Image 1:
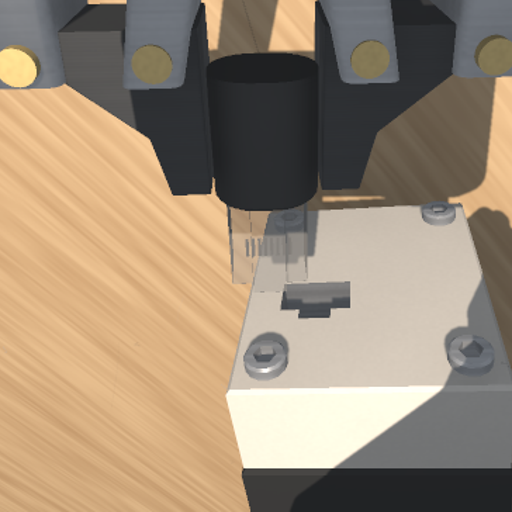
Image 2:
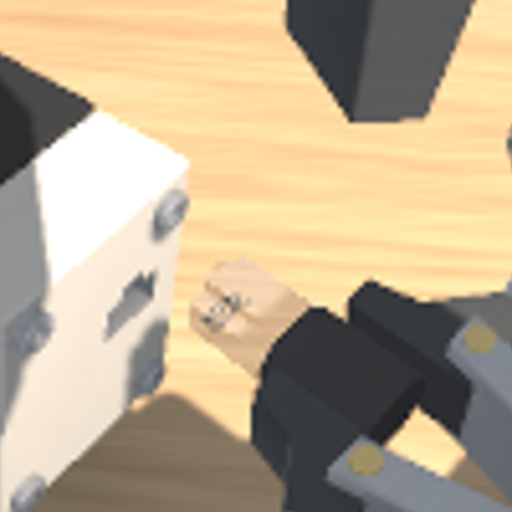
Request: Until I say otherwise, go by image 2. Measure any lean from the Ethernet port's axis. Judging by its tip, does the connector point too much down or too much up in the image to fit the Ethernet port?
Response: up

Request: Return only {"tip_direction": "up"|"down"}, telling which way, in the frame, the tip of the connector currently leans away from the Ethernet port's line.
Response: {"tip_direction": "up"}

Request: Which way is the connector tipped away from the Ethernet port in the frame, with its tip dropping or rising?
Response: rising

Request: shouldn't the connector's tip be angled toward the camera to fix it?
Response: yes

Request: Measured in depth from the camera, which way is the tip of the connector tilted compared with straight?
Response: Away from the camera

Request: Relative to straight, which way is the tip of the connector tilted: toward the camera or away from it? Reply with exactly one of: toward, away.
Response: away

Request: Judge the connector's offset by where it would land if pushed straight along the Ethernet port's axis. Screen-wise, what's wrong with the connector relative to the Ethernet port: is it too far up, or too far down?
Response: It's too far up on the screen.

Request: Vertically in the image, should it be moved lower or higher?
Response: Lower

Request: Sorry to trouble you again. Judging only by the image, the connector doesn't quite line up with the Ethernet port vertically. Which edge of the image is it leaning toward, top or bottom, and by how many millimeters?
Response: Top, 8 mm

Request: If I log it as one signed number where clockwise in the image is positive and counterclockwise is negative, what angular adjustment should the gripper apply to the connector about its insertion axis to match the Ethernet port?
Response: 8°

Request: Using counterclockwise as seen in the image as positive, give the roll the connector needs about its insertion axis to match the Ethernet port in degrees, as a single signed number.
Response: -8
